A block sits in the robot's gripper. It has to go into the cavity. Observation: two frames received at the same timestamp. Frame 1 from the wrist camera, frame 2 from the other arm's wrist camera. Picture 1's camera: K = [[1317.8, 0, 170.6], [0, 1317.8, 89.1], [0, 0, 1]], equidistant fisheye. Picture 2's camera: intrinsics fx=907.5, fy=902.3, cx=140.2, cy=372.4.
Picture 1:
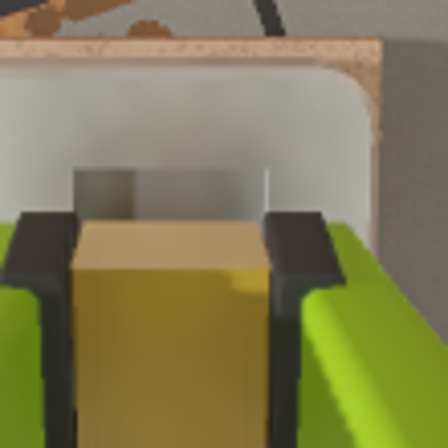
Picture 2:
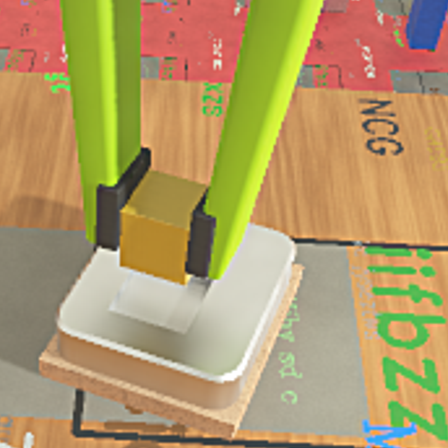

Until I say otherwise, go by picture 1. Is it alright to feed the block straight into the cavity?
Yes. It's lined up and straight, so push it straight in.
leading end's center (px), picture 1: x=170, y=305
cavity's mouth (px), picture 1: x=170, y=263
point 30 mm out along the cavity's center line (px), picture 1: x=170, y=333
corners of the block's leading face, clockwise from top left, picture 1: x=84, y=221, x=257, y=221, x=255, y=384, x=86, y=385
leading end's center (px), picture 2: x=165, y=254
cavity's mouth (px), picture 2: x=161, y=294
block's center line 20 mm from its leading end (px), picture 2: x=168, y=202
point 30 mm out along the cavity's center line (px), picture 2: x=166, y=220
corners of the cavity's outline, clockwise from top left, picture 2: x=139, y=257, x=213, y=279, x=185, y=334, x=107, y=309
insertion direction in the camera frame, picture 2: [-0.03, 0.63, 0.77]
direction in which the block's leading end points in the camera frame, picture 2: [-0.03, 0.64, 0.77]
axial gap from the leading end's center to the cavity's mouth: 16.0 mm
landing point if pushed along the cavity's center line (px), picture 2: x=162, y=292
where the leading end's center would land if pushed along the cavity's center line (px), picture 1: x=170, y=270
